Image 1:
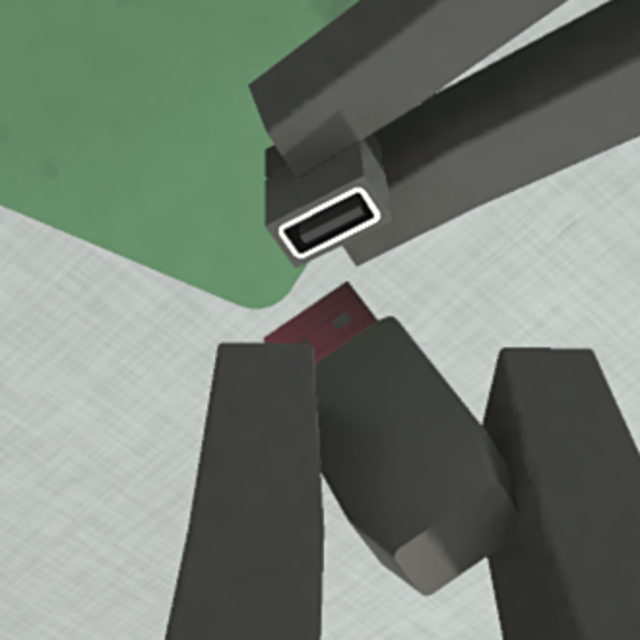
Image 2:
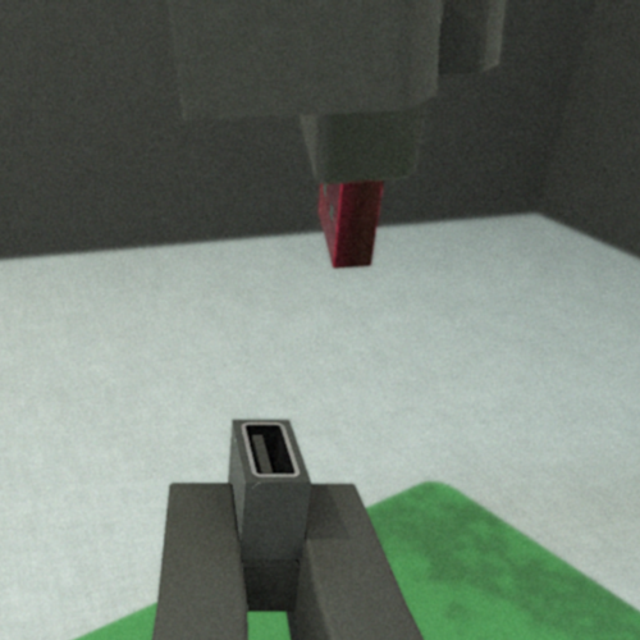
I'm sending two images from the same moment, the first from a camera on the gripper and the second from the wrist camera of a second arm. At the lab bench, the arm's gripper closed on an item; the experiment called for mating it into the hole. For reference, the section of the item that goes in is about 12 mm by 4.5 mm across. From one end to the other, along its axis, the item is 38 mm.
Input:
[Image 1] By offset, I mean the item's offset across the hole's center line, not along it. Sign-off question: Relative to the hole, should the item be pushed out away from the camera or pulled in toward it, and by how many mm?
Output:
Out away from the camera, 6 mm

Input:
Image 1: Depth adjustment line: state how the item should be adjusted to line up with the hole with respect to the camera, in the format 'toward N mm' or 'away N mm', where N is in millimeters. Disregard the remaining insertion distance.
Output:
away 6 mm

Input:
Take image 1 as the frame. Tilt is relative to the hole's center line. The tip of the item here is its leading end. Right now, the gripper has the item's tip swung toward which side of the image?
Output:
Left

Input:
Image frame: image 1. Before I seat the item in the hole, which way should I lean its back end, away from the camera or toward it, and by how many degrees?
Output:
Away from the camera, by 2 degrees.

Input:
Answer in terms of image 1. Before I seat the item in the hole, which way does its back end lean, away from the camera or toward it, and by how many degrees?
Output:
Toward the camera, by 2 degrees.

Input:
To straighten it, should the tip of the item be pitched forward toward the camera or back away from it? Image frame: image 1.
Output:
The tip should be pitched forward toward the camera.

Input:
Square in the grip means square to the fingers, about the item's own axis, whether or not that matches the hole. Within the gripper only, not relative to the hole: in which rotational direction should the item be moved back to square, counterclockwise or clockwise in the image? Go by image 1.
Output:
Clockwise

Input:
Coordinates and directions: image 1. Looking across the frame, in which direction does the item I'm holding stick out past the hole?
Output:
To the left.

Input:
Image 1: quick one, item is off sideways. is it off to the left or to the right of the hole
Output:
to the left

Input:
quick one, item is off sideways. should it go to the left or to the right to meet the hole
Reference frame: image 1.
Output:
to the right

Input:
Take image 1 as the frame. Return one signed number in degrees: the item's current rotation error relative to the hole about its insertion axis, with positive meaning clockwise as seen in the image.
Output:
3

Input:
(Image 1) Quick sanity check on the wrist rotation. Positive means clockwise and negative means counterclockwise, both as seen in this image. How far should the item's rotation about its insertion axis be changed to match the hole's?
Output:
-3°
